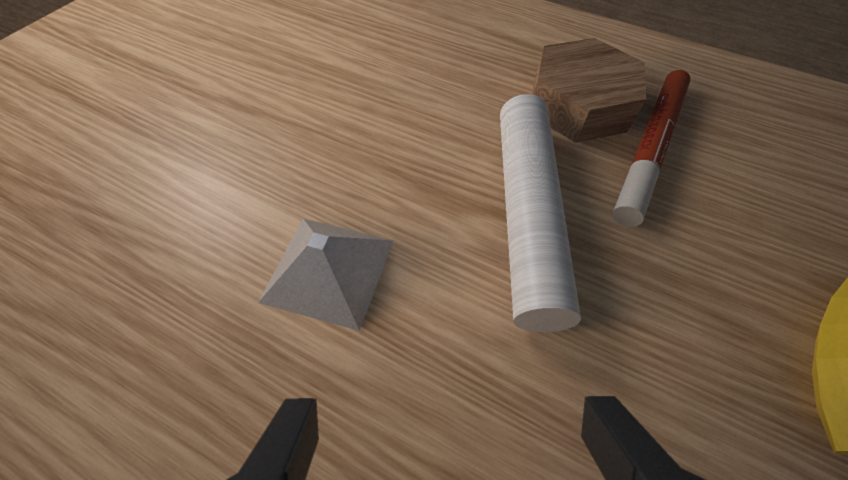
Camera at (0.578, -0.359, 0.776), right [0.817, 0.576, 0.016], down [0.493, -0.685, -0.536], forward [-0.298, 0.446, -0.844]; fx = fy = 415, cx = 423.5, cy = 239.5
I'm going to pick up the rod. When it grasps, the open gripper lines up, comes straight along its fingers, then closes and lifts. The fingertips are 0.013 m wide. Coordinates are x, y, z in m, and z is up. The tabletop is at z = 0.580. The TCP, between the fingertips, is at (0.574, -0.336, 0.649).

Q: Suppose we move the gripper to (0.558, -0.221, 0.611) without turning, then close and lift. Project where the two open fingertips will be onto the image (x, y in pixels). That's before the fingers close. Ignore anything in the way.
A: (470, 209) and (621, 209)

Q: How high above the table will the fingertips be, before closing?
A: 0.031 m

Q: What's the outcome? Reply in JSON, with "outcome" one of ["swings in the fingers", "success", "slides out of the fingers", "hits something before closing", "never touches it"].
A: {"outcome": "slides out of the fingers"}

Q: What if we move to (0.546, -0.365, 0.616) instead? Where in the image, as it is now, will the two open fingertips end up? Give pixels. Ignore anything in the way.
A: (217, 456) and (440, 454)

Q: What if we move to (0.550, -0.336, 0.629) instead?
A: (277, 385) and (499, 384)

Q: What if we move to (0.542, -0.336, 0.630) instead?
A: (259, 370) and (478, 369)

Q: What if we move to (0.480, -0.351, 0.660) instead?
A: (58, 267) and (301, 267)
